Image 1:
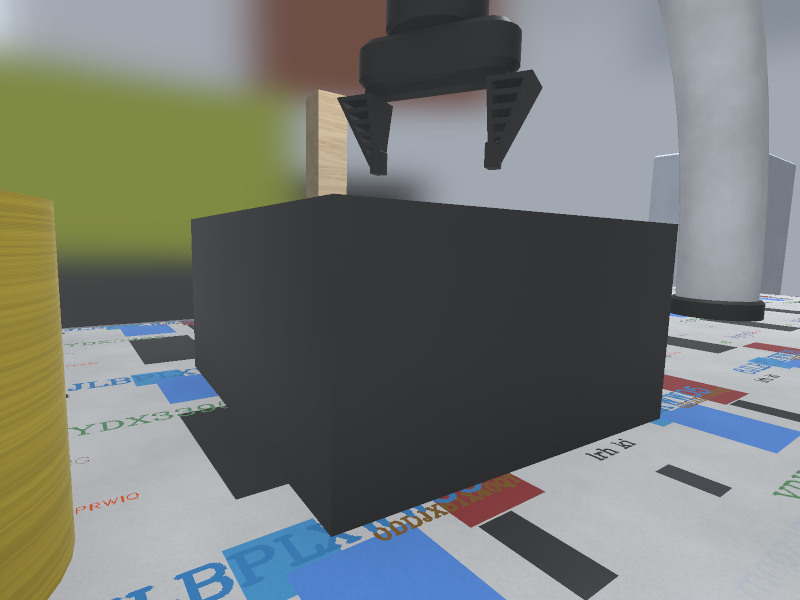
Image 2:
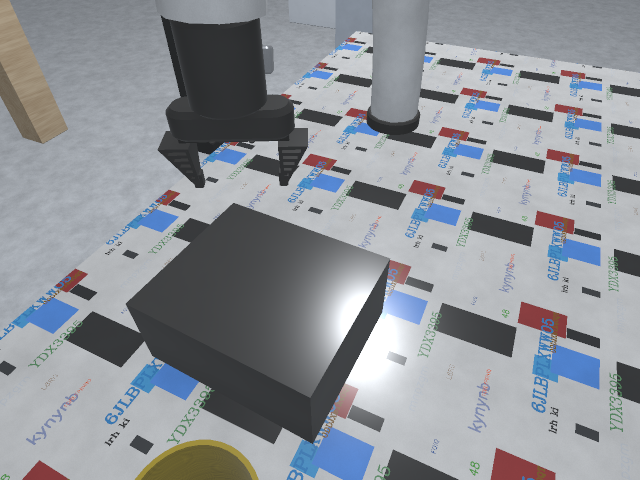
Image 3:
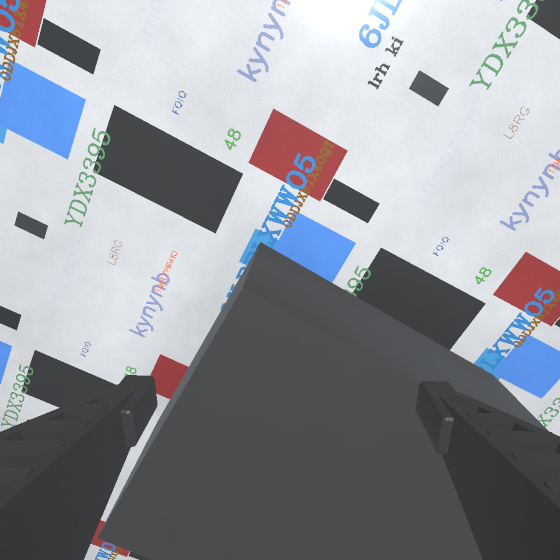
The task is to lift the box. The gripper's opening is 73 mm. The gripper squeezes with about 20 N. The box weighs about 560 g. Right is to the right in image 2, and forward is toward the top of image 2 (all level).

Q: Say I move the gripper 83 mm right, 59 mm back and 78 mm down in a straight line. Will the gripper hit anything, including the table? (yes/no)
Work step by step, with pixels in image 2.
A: Path of the gripper's tip: (242, 183) to (327, 281)
Height above the table: 119 mm to 41 mm
After 63 mm, a finger hits the box at (239, 230).
Answer: yes
